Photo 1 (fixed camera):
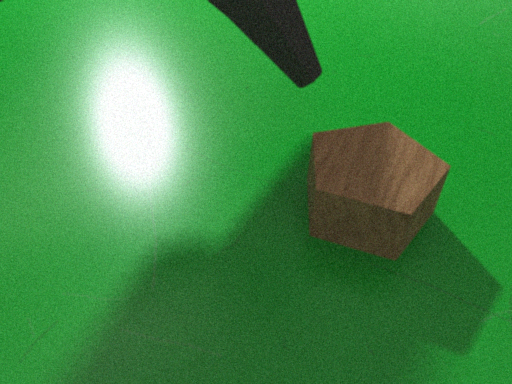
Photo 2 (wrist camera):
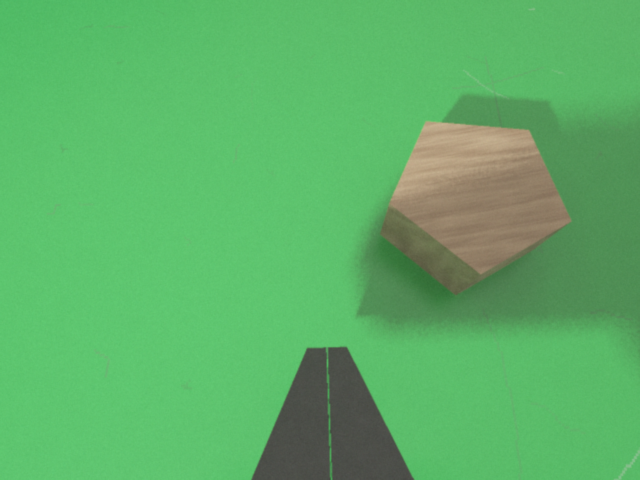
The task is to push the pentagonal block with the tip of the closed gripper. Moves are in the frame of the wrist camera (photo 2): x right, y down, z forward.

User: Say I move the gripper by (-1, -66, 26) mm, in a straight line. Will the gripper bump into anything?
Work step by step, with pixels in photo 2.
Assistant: Path of the gripper's tip: (327, 358) to (323, 129)
Height above the table: 17 mm to 17 mm
Nothing is in the way.
Answer: No

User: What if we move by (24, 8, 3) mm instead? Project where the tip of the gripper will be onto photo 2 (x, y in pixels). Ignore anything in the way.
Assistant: (417, 384)
